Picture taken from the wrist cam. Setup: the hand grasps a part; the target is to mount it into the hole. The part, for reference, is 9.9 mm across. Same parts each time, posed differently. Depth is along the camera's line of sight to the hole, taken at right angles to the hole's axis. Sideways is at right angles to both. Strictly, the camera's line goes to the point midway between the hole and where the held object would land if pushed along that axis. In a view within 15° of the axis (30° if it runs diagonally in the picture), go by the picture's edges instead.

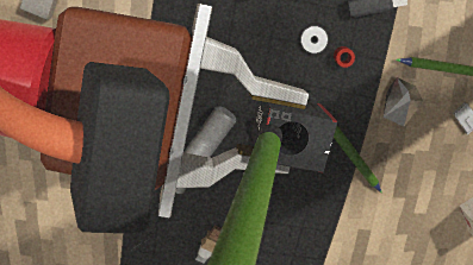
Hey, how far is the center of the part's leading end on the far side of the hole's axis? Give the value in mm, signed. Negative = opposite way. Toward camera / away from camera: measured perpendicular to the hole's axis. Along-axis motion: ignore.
-8.4
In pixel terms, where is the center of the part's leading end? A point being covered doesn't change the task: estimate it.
[271, 134]
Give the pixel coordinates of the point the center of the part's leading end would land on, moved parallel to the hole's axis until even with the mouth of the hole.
[269, 129]

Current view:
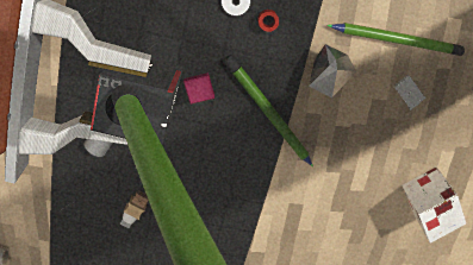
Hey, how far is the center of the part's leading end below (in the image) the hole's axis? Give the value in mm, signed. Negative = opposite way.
-6.3
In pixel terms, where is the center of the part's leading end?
[122, 95]
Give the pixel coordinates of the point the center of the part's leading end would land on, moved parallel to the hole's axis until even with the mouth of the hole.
[123, 94]

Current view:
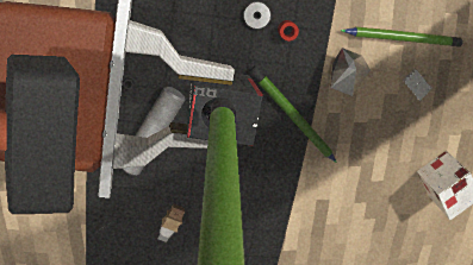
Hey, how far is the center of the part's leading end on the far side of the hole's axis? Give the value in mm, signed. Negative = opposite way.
-7.2
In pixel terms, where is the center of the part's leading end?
[222, 108]
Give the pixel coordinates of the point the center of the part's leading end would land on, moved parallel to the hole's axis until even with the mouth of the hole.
[219, 98]

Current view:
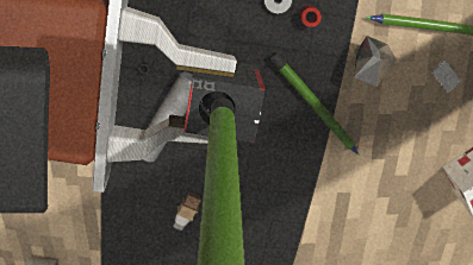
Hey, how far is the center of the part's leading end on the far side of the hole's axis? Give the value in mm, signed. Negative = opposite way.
-1.3
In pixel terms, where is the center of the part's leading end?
[222, 108]
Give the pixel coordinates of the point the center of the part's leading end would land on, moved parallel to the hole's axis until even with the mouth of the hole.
[222, 105]

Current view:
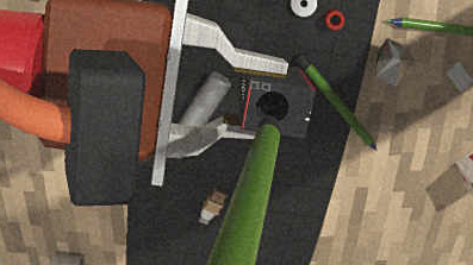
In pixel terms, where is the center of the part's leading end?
[270, 126]
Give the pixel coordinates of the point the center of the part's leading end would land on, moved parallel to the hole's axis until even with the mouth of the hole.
[265, 109]

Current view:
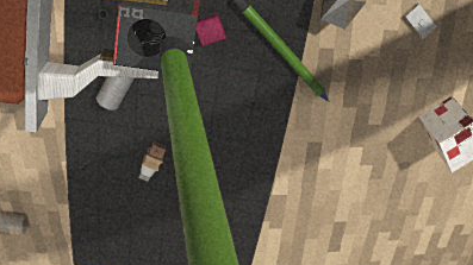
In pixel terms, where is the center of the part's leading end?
[171, 46]
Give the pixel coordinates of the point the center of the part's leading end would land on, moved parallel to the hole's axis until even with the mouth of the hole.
[171, 46]

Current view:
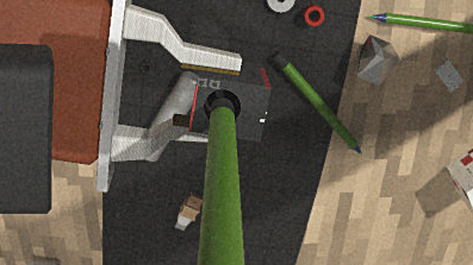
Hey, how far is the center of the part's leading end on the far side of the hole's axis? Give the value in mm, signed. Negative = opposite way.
0.0
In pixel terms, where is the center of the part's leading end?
[222, 108]
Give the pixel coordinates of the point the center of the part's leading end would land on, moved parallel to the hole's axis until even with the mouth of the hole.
[222, 107]

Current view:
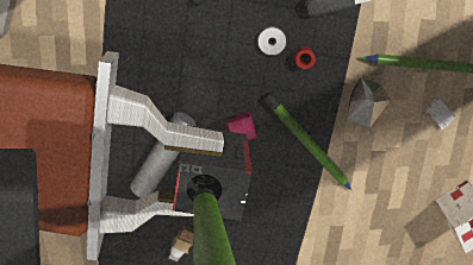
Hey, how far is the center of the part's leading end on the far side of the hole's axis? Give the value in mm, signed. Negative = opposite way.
3.6
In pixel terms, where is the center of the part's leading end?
[204, 198]
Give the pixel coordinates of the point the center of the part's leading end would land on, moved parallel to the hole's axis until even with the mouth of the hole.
[204, 197]
